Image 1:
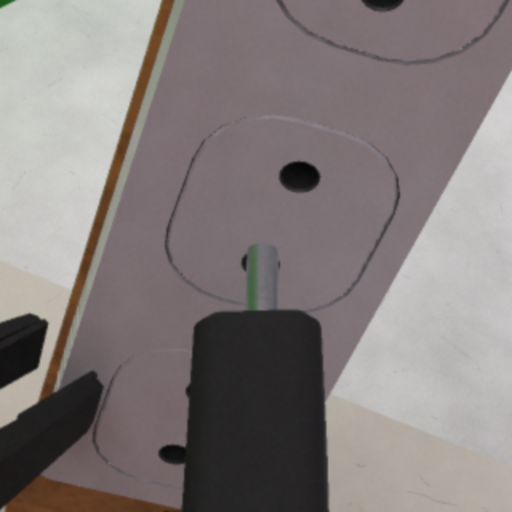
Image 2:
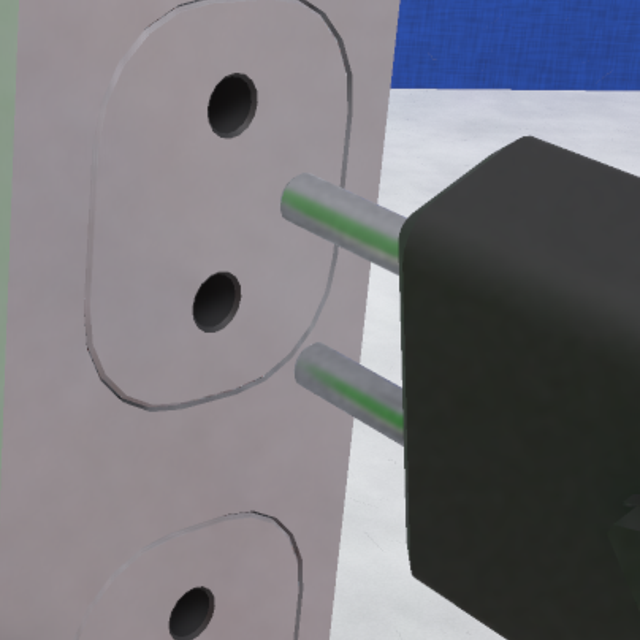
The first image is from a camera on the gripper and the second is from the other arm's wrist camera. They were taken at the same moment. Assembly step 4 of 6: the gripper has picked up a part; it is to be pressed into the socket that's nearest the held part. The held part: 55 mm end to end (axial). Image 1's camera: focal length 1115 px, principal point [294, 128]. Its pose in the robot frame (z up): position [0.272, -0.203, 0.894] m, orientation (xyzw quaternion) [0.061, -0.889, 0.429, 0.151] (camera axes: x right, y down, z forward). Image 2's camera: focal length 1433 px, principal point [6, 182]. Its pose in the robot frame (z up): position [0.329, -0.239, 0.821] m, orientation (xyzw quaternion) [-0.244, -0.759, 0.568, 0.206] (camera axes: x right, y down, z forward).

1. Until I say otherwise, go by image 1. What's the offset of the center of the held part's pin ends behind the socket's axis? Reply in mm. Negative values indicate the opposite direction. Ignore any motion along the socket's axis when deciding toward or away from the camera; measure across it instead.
4.0
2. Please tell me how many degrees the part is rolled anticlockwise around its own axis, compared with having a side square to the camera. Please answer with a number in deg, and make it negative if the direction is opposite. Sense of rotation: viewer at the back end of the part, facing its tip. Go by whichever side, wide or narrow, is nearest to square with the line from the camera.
4
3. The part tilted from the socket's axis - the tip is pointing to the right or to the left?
left
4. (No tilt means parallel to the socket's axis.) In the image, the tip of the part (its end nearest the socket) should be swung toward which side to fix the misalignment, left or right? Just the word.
right
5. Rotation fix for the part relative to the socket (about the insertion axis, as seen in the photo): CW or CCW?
CW
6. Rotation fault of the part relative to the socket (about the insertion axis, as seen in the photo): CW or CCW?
CCW
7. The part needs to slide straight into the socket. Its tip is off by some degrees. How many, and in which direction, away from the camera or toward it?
9 degrees, toward the camera.
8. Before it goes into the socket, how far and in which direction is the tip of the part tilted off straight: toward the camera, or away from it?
9° toward the camera
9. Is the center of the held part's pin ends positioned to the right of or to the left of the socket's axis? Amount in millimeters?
left, 1.1 mm
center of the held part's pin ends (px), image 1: [266, 288]
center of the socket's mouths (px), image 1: [279, 221]
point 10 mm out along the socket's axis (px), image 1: [276, 268]
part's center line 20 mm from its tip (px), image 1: [265, 410]
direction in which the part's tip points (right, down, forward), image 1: [-0.01, -0.72, 0.69]
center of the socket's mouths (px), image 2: [224, 206]
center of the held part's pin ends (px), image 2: [300, 281]
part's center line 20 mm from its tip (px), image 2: [496, 385]
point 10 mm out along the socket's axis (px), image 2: [302, 235]
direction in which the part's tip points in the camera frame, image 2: [-0.62, -0.35, 0.70]
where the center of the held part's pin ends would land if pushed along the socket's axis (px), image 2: [220, 248]
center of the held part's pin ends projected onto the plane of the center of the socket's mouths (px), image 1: [270, 240]
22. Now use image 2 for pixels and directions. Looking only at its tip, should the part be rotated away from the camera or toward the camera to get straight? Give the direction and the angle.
Away from the camera, 8°
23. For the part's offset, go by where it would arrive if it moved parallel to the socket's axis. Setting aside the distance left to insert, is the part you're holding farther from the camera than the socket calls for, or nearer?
Farther
